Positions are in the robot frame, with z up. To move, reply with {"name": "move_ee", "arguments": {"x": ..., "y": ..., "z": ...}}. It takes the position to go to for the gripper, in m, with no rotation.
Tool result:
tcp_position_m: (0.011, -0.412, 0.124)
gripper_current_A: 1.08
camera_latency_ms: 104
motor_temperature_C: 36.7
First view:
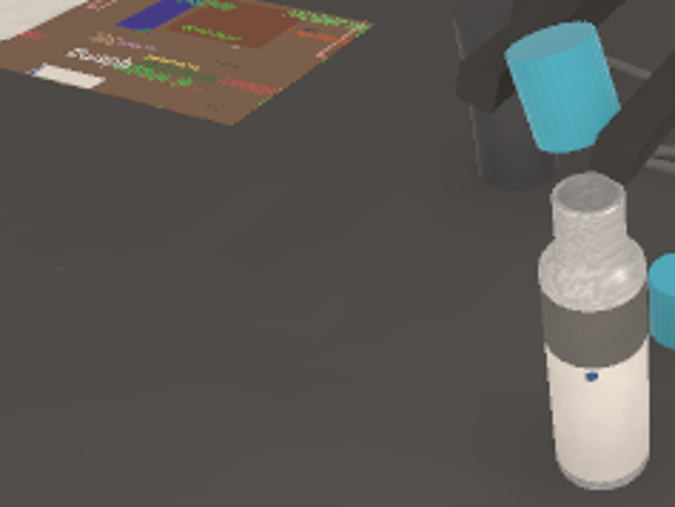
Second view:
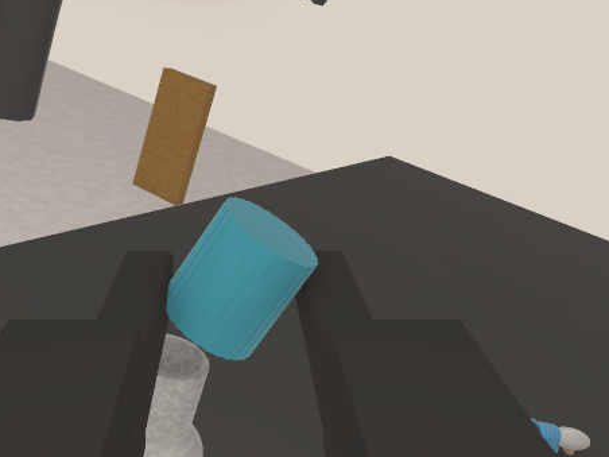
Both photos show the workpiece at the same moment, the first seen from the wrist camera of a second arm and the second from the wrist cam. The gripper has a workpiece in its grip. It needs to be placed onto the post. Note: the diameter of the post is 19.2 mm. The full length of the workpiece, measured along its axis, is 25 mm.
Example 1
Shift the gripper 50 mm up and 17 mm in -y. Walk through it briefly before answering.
Now at (0.011, -0.412, 0.124)
Move by (0.000, -0.017, 0.050)
x: 0.011 + 0.000 = 0.011
y: -0.412 - 0.017 = -0.429
z: 0.124 + 0.050 = 0.174
Answer: {"name": "move_ee", "arguments": {"x": 0.011, "y": -0.429, "z": 0.174}}
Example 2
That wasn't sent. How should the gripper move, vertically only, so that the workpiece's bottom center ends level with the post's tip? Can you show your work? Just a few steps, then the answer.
Now at (0.011, -0.412, 0.124)
Move by (0.000, 0.000, -0.014)
x: 0.011 + 0.000 = 0.011
y: -0.412 + 0.000 = -0.412
z: 0.124 - 0.014 = 0.110
Answer: {"name": "move_ee", "arguments": {"x": 0.011, "y": -0.412, "z": 0.110}}
